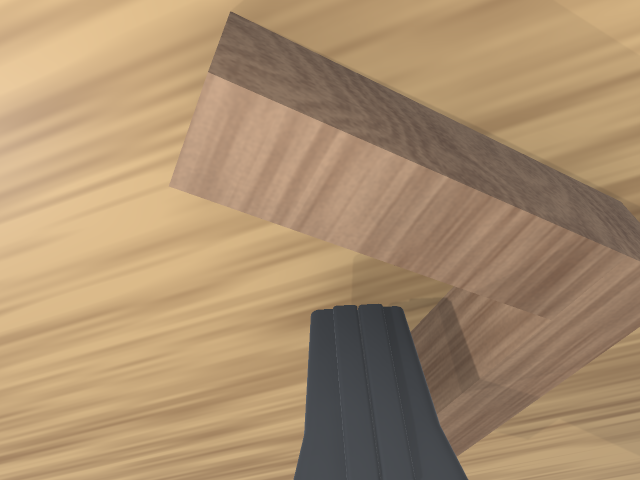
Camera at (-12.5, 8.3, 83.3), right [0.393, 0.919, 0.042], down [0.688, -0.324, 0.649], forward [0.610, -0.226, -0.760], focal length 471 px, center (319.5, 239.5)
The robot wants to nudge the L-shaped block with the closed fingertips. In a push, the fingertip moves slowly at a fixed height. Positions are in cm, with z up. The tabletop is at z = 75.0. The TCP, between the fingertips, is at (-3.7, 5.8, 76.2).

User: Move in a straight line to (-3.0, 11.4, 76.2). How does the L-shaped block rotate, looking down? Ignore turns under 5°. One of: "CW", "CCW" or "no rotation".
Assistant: CCW

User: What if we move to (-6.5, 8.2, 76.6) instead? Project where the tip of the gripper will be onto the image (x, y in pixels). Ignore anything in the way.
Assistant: (430, 230)
